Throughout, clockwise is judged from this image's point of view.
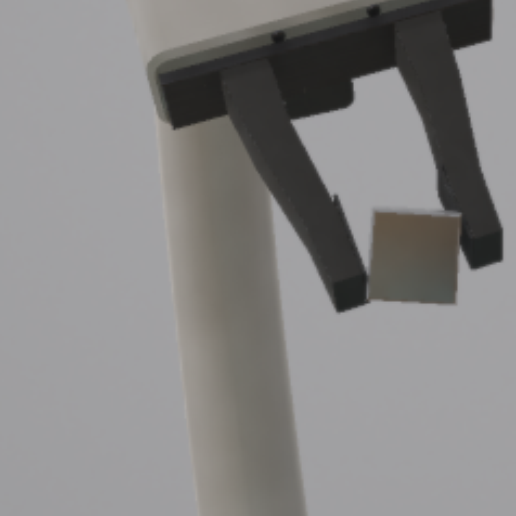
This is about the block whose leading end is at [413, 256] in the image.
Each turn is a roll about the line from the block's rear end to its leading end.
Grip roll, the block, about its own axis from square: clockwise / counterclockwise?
clockwise
